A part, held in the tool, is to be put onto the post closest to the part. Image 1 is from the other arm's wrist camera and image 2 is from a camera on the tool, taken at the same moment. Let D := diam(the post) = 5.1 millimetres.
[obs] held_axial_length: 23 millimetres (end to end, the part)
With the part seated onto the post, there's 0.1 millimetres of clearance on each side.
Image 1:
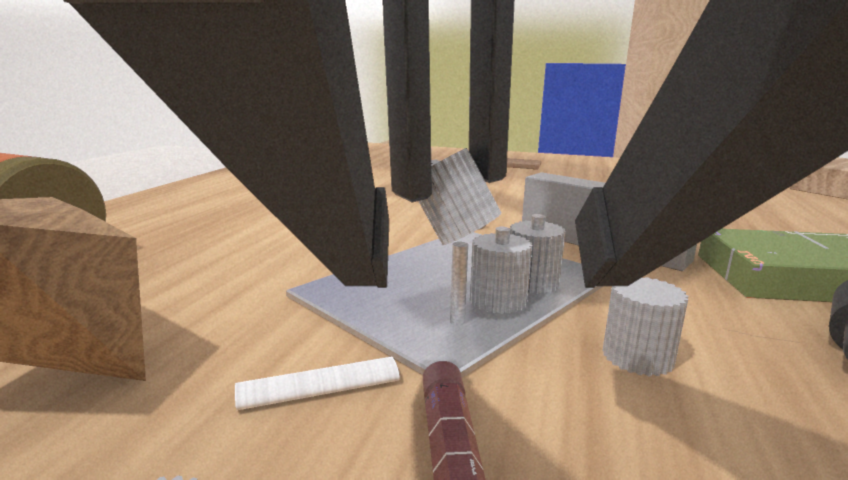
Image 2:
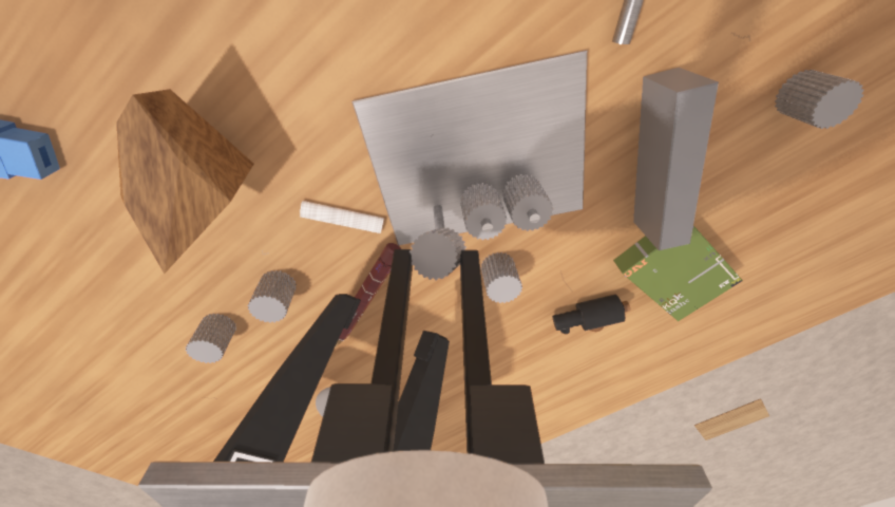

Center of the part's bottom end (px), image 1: [471, 228]
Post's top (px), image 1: [460, 244]
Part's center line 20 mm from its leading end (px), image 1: [440, 171]
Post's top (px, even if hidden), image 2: [440, 237]
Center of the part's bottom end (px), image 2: [444, 249]
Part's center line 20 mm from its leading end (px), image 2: [434, 255]
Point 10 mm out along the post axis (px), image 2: [442, 249]
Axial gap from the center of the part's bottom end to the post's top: 5.7 mm
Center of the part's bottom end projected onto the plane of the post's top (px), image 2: [444, 242]
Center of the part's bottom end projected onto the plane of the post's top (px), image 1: [470, 246]
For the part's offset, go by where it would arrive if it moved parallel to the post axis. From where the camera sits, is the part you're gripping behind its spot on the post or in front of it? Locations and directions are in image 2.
Behind
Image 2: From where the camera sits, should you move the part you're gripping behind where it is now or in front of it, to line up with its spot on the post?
In front
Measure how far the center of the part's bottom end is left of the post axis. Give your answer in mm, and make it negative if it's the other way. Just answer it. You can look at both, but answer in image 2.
-1.3
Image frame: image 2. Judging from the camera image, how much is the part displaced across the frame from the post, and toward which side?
1.3 mm toward the right
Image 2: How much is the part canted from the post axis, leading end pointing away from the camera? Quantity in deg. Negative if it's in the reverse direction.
29.7
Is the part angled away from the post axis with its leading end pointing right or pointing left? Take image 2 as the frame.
Right
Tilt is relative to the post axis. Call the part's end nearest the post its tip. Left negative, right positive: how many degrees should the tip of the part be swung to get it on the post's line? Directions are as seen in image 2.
-13.8°
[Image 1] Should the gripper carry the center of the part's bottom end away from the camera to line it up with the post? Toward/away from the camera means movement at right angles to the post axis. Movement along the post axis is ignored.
Yes
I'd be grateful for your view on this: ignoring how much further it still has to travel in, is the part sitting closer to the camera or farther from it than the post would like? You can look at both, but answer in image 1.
closer
